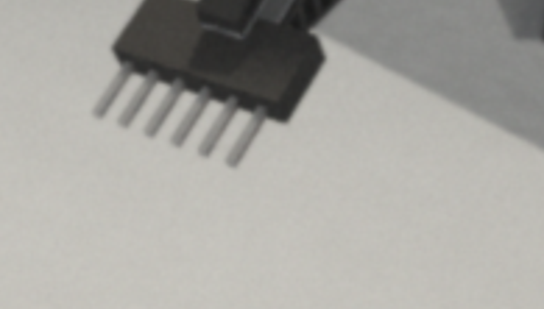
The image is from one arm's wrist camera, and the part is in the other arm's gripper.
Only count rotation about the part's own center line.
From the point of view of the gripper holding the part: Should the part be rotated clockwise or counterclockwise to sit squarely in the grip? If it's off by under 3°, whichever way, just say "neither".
Counterclockwise

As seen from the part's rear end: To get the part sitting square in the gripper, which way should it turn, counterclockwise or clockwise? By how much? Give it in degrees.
5° counterclockwise

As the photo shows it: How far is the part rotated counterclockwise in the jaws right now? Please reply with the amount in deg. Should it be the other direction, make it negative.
5
